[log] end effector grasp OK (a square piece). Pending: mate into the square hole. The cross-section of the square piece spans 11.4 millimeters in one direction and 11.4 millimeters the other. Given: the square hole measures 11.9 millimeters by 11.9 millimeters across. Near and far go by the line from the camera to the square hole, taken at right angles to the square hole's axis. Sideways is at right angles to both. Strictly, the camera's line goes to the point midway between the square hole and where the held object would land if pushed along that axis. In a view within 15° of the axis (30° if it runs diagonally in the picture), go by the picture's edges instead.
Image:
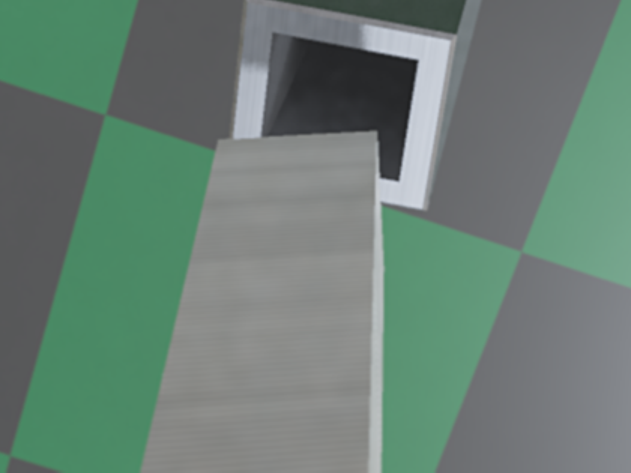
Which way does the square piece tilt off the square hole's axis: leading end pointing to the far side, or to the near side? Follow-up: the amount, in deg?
8° to the far side

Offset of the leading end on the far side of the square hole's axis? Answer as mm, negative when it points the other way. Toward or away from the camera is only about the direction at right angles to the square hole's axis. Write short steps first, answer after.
Leading end at (303, 200), square hole at (337, 108)
Gap along the axis ≈ 12.3 mm
Pushed straight in, it lands at (336, 115)
Its miss has a component of 6.9 px to the far side
Scale that way ≈ 10.38 px/mm
Offset = 6.9 / 10.38 = 0.7 mm
So: 0.7

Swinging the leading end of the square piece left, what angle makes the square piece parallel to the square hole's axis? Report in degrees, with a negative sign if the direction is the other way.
-7

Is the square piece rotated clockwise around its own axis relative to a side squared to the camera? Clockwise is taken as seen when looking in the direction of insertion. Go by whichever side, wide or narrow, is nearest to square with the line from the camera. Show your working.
Across its leading end, its midline runs from (233, 204) to (372, 196)
Square to the camera, that would run from (233, 195) to (372, 206)
So it's rolled about 9° counterclockwise
So: no

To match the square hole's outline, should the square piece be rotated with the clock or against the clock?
with

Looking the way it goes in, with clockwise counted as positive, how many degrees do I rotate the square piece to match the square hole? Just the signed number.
+10
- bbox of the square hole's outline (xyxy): [258, 31, 419, 182]
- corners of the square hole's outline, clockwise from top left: (272, 31), (419, 59), (399, 182), (258, 156)
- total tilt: 11°
